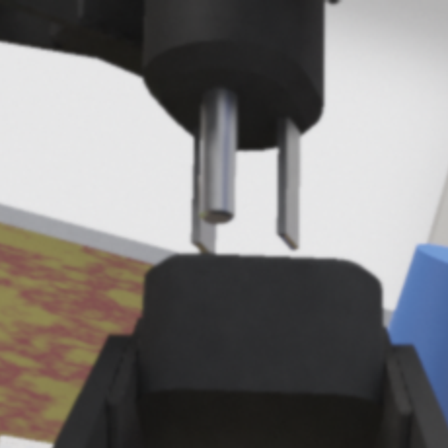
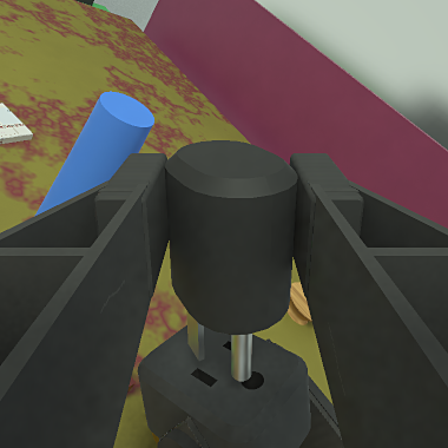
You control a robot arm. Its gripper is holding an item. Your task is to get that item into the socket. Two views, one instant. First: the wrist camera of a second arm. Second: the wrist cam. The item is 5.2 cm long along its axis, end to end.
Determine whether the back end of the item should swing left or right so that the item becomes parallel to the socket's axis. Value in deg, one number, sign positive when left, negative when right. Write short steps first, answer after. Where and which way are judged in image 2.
Leading end at [228, 356]
50 mm back along its center line: [228, 164]
If it were straight, that would be at [204, 158]
The difference has a component of 22.4 px right
At about 4.8 px/mm, that's 22.4 / 4.8 = 4.7 mm
Its back end leans asin(4.7 / 50) = 5° that way, so its leading end points left
Answer: 5

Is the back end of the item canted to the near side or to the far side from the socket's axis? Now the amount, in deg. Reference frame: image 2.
Near side, 7°

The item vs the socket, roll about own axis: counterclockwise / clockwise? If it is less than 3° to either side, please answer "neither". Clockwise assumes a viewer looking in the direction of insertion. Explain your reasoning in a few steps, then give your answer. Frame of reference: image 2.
Across its leading end, its midline runs from [202, 368] to [252, 345]
Matched to the socket, that would run from [208, 375] to [246, 339]
So it's rolled about 19° clockwise
Answer: Clockwise

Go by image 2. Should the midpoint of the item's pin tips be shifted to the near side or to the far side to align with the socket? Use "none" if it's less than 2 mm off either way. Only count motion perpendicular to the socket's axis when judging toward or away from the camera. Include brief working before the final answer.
Image 2: leading end at [228, 356], socket at [234, 370]
Image 1: leading end at [232, 235], socket at [260, 300]
Let g be the gap along the axis, d the offset away from image 2's camera, and s the offset to the right in image 2
s ≈ -1.1 mm
In image 2 it looks 3.2 mm out along the axis: 0.75 g + 0.66 d = 3.2
In image 1 it looks 8.7 mm out along the axis: 0.9 g - 0.32 d + 0.31 s = 8.7
Solving: g = 8.4 mm, d = -4.7 mm
Answer: Far side

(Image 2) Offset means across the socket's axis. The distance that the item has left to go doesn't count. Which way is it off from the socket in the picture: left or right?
Left

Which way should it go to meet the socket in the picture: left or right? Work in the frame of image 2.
Right
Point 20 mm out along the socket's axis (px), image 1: [264, 173]
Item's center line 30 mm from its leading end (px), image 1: [236, 34]
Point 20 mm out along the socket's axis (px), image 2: [226, 302]
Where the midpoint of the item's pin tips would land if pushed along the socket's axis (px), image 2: [232, 385]
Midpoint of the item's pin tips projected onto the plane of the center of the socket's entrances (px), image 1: [230, 290]
